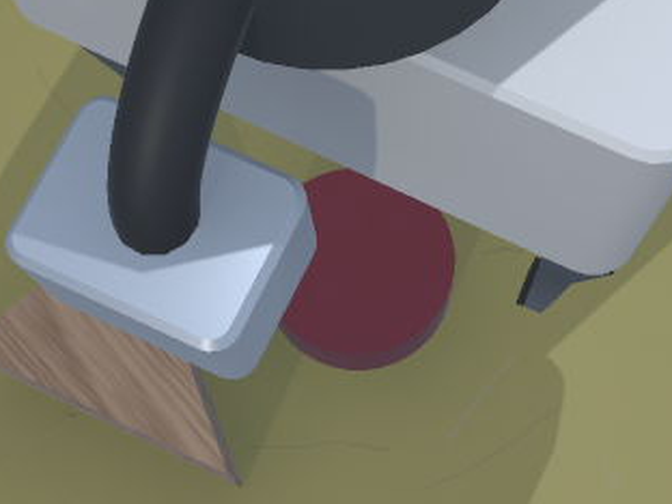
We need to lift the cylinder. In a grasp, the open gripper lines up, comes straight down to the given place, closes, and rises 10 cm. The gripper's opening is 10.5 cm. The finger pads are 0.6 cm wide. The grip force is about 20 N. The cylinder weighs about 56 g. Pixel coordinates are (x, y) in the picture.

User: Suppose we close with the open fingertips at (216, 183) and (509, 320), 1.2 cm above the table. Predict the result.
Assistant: It's held firmly, and lifts cleanly.
